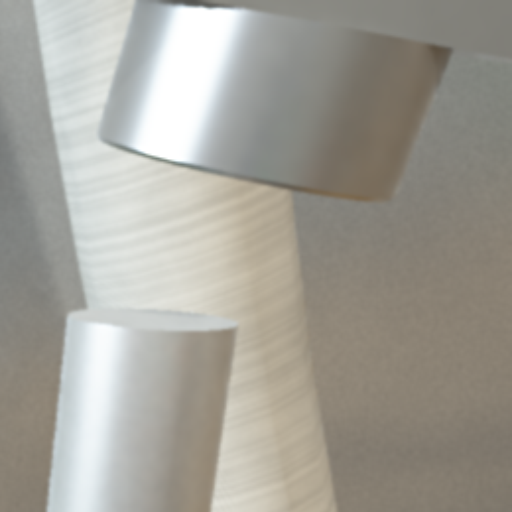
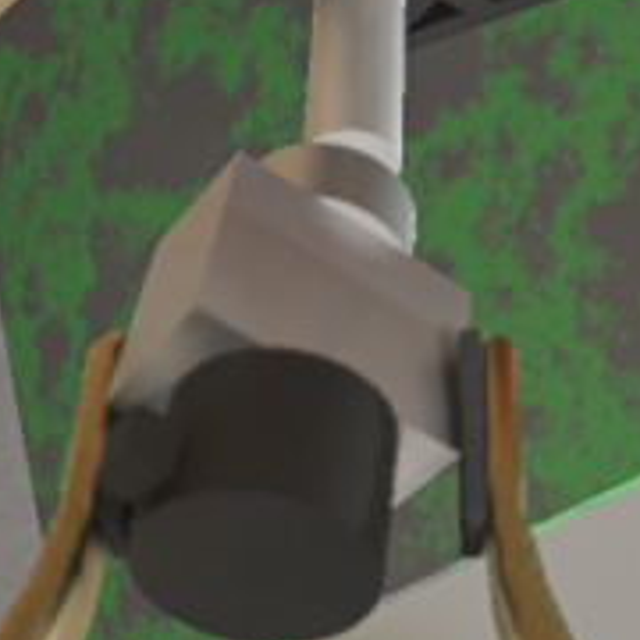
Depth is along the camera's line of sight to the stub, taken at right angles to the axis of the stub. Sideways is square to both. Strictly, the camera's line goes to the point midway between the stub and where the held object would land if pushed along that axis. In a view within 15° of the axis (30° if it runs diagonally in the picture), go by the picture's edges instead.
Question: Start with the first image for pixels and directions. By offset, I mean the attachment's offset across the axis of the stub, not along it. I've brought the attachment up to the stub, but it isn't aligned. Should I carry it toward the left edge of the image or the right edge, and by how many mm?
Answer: The left edge, 4.1 mm
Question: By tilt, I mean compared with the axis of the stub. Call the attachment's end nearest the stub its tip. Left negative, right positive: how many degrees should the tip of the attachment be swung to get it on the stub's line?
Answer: 11°
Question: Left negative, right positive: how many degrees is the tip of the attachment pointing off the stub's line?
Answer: -11°
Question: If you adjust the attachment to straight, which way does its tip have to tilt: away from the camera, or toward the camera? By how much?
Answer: Toward the camera, 3 degrees
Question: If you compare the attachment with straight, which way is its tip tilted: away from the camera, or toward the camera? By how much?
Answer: Away from the camera, 3 degrees
